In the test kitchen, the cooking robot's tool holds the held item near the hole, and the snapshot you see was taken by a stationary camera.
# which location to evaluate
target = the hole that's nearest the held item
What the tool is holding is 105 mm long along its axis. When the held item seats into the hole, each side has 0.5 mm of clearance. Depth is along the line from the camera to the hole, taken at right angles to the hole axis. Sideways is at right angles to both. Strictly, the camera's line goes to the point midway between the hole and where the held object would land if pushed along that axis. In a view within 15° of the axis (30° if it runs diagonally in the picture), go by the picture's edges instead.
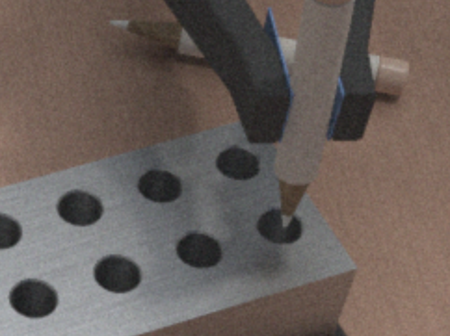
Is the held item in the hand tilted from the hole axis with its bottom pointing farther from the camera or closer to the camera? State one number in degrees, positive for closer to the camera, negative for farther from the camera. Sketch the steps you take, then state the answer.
If it were straight, the held item would be seen about 41° from end-on
It's seen about 40° from end-on
Its tail end leans 41 - 40 = 1° closer to the camera, so its bottom points farther from the camera
Answer: -1
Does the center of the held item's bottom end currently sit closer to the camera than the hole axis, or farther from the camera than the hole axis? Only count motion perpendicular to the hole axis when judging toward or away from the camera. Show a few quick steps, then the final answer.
Bottom at [285, 225], hole at [279, 225]
Gap along the axis ≈ 4.2 mm
Pushed straight in, it lands at [282, 234]
Its miss has a component of 8.1 px closer to the camera
Scale that way ≈ 2.55 px/mm
Offset = 8.1 / 2.55 = 3.2 mm
Answer: closer
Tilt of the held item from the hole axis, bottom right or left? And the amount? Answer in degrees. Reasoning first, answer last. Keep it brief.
Bottom at [285, 225]
50 mm back along its center line: [307, 110]
If it were straight, that would be at [319, 110]
The difference has a component of 11.1 px left
At about 3.77 px/mm, that's 11.1 / 3.77 = 2.9 mm
Its tail end leans asin(2.9 / 50) = 3° that way, so its bottom points right
Answer: 3° right
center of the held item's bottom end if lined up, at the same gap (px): [282, 216]
